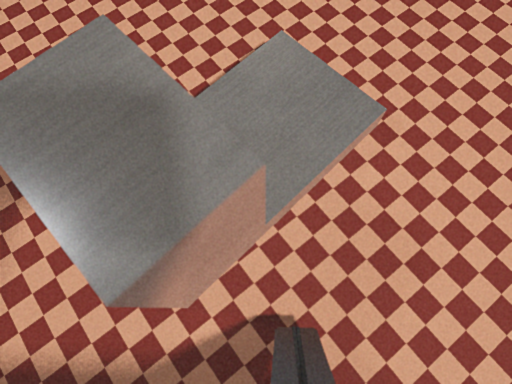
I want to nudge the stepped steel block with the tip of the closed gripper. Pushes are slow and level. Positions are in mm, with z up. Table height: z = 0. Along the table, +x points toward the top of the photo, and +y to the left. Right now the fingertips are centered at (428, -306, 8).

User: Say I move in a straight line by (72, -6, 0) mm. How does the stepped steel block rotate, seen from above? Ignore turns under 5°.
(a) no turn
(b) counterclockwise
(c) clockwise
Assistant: b

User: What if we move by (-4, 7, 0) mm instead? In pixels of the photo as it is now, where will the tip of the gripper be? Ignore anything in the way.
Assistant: (273, 343)
